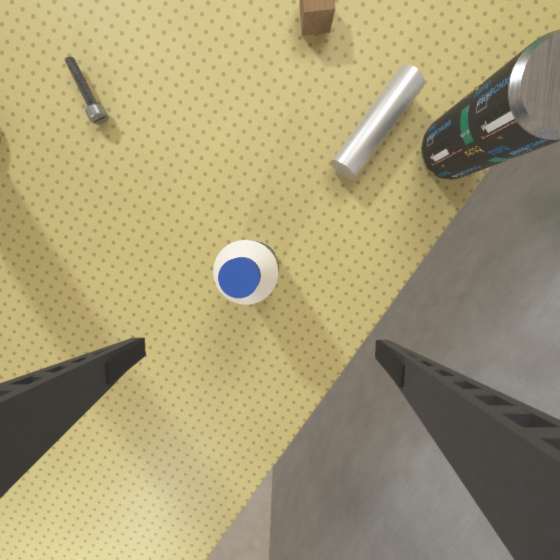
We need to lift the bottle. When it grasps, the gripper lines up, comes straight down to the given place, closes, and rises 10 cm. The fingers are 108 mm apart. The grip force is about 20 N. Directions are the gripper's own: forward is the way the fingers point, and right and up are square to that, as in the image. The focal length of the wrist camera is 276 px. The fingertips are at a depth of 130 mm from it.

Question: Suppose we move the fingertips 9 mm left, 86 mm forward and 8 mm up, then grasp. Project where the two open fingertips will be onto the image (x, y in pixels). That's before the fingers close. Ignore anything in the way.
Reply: [187, 295] and [326, 296]

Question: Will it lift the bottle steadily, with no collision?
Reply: No.

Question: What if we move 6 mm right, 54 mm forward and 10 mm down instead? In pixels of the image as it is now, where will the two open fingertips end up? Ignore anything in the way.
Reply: [195, 331] and [356, 332]

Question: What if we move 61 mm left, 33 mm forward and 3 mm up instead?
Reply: [71, 320] and [253, 321]
